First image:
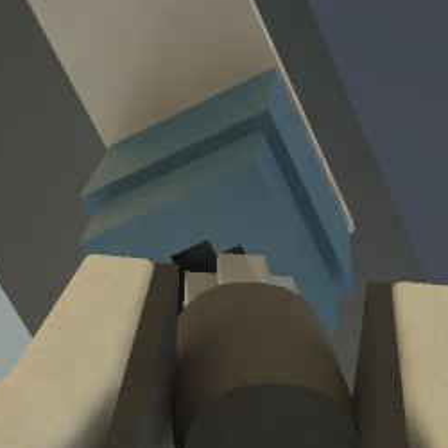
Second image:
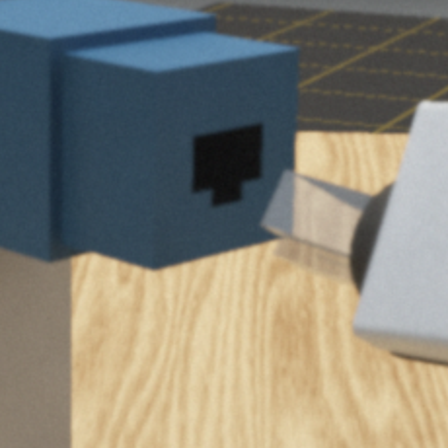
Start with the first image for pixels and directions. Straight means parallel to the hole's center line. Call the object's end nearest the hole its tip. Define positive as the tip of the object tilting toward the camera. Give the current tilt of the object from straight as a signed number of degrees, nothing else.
-5

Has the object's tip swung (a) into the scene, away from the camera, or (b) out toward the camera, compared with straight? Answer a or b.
a

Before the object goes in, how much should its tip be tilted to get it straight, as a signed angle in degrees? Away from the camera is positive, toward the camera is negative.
-5°

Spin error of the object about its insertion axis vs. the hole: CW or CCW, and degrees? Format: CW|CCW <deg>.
CW 30

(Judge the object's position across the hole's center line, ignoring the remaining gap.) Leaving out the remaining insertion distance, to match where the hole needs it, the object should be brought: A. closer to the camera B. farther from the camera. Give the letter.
B

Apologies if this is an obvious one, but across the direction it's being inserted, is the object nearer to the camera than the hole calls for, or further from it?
nearer

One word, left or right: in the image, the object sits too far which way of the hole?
right

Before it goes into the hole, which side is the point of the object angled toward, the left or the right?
It's angled toward the left.

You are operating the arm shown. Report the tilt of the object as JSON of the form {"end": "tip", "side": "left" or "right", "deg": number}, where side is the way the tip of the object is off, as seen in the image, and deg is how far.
{"end": "tip", "side": "left", "deg": 6}

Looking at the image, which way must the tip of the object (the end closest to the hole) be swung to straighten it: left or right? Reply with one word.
right
